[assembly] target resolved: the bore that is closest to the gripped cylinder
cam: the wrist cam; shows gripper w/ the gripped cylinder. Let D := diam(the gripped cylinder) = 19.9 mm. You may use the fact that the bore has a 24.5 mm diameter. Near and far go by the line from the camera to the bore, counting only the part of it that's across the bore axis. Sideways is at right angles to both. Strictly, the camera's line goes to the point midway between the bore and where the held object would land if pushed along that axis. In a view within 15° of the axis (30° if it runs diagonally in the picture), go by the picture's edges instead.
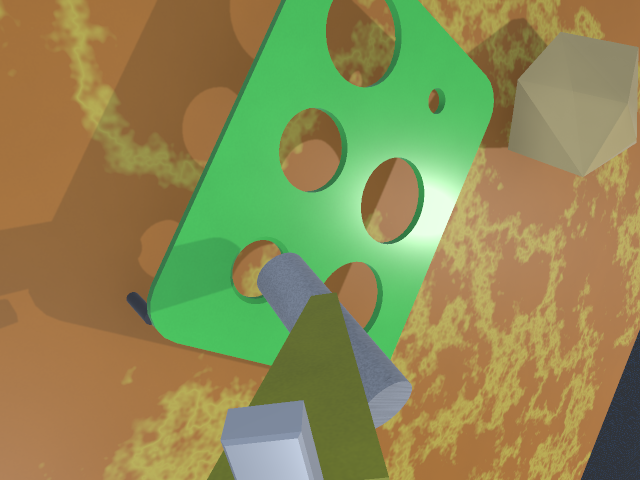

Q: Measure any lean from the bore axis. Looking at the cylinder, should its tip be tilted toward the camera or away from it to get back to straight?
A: away
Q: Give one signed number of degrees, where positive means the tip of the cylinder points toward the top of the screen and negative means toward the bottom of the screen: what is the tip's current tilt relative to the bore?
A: 18
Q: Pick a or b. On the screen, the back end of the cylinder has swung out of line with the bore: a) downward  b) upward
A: a
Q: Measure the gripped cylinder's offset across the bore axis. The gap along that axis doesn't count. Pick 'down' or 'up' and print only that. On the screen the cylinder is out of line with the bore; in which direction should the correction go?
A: down
